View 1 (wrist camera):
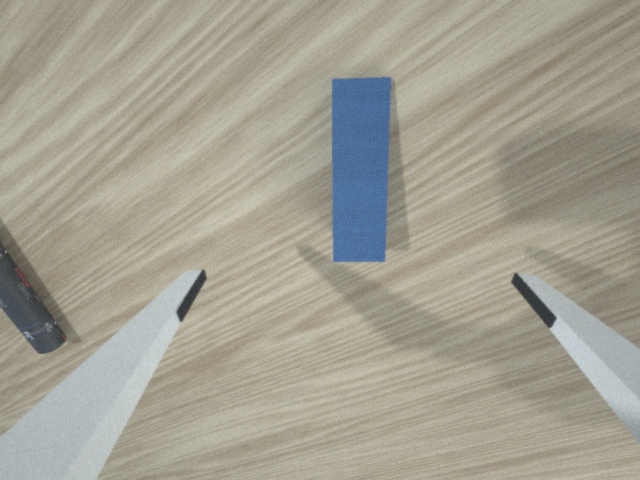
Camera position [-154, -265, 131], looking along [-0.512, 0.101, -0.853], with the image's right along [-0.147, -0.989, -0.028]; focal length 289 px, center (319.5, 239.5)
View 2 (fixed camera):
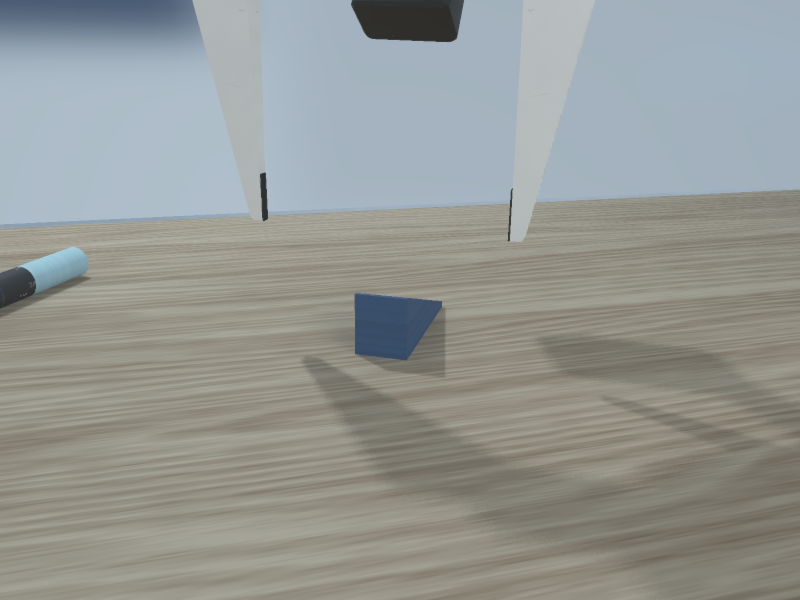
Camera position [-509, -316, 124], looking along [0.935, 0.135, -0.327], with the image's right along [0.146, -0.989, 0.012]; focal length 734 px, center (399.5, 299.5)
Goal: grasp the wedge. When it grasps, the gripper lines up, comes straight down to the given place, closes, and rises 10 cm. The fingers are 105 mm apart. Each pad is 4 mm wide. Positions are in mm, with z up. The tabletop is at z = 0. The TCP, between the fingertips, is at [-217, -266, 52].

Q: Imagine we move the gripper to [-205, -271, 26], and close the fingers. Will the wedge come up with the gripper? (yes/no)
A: no

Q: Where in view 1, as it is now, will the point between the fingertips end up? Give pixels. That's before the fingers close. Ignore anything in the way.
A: [360, 209]

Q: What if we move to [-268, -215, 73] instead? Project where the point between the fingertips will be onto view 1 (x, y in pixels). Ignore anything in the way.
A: [238, 424]

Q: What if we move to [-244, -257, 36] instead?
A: [338, 301]

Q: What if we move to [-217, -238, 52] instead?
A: [276, 283]

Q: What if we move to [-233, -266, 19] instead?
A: [353, 257]

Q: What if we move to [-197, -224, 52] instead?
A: [220, 240]

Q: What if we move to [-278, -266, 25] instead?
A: [362, 333]

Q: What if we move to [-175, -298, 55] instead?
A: [473, 139]
